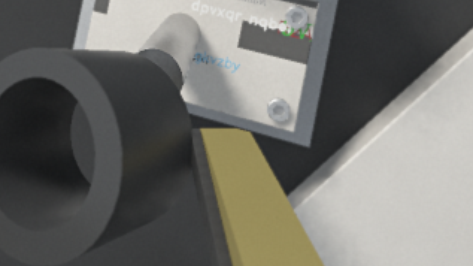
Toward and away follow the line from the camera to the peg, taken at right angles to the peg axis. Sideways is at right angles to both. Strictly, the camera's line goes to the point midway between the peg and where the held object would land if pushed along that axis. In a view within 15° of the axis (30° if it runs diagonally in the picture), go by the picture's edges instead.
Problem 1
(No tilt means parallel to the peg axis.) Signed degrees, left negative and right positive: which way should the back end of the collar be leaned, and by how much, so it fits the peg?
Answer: +21.6°

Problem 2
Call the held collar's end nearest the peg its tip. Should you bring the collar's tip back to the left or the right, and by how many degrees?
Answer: The left, 21.6°

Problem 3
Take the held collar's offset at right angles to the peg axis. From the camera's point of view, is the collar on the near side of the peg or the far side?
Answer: The far side.
